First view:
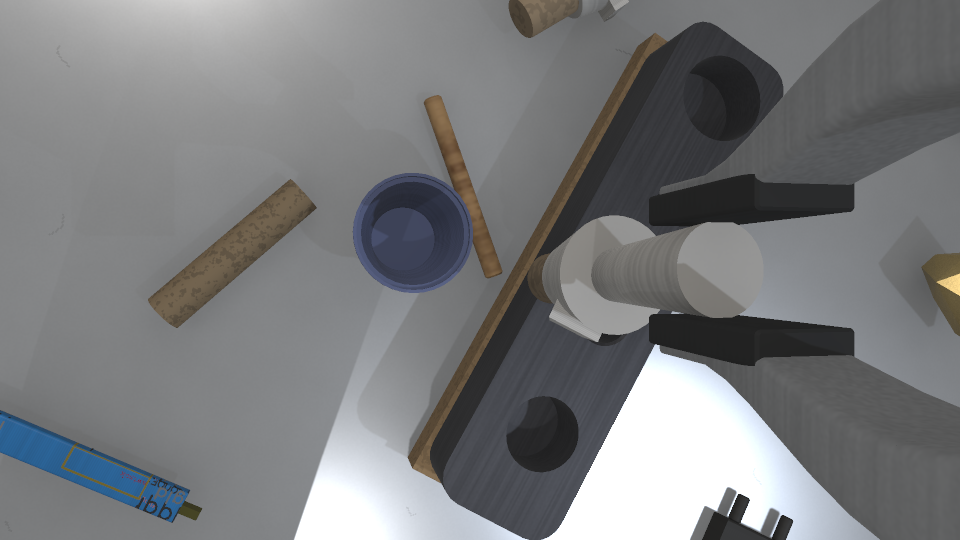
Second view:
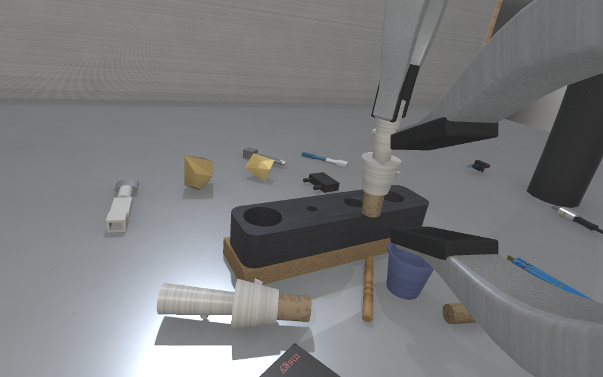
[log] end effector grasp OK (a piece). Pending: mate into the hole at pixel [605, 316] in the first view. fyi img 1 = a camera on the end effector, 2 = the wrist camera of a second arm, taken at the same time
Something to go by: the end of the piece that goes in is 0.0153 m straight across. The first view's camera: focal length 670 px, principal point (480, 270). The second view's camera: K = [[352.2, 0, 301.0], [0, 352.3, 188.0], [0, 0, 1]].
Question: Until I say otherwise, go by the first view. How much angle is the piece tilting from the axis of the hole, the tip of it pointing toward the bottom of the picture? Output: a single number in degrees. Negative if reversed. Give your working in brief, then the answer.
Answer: Tip at (550, 278)
50 mm back along its center line: (624, 274)
If it were straight, that would be at (618, 277)
The difference has a component of 3.8 px toward the top of the picture
At about 4.24 px/mm, that's 3.8 / 4.24 = 0.9 mm
Its tail end leans asin(0.9 / 50) = 1° that way, so its tip points toward the bottom of the picture
So: 1

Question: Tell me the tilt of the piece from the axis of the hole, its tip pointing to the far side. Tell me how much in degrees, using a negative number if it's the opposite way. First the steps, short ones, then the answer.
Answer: If it were straight, the piece would be seen about 19° from end-on
It's seen about 20° from end-on
Its tail end leans 20 - 19 = 1° to the far side, so its tip points to the near side
So: -1

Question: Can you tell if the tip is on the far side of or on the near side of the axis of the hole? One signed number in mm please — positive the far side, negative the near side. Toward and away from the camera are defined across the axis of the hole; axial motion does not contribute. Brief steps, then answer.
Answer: The first view: tip at (550, 278), hole at (605, 316)
The second view: tip at (370, 212), hole at (354, 202)
Let g be the gap along the axis, d the offset away from the first view's camera, and s the offset downward in the first view
s ≈ -10.8 mm
In the first view it looks -18.0 mm out along the axis: 0.4 g + 0.92 d + 0.06 s = -18.0
In the second view it looks -5.5 mm out along the axis: 0.9 g + 0.16 d + 0.39 s = -5.5
Solving: g = 2.1 mm, d = -19.8 mm
So: -19.8
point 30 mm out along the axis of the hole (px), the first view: (649, 322)
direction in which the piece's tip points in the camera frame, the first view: [-0.25, 0.03, 0.97]
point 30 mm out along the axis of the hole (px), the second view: (361, 169)
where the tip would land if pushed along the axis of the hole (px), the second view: (370, 215)
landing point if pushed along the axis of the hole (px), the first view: (548, 278)

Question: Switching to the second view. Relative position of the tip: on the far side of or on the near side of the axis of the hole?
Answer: near side

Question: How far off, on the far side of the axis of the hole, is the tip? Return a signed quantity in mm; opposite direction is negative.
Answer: -17.1
